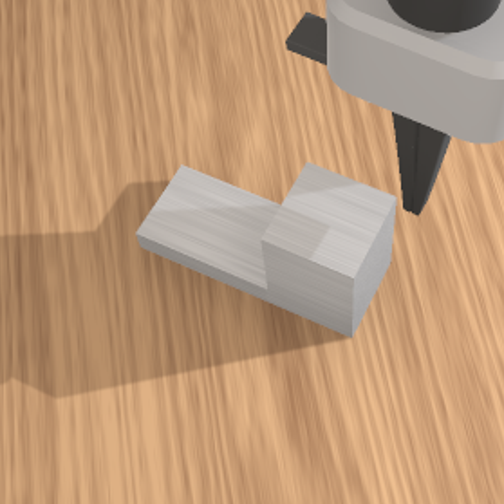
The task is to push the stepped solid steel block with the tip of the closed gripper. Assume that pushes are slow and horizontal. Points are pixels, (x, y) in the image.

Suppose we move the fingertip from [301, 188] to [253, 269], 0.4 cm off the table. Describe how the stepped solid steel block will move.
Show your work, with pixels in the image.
In the image, it goes mostly down.
The center of mass is at [300, 246]. Projected to the push's height, it's at [301, 266].
The push's line passes left of the center of mass.
Pushing down, left of the center of mass, turns it counterclockwise.
Answer: It slides, and turns counterclockwise by about 40° (seen from above).
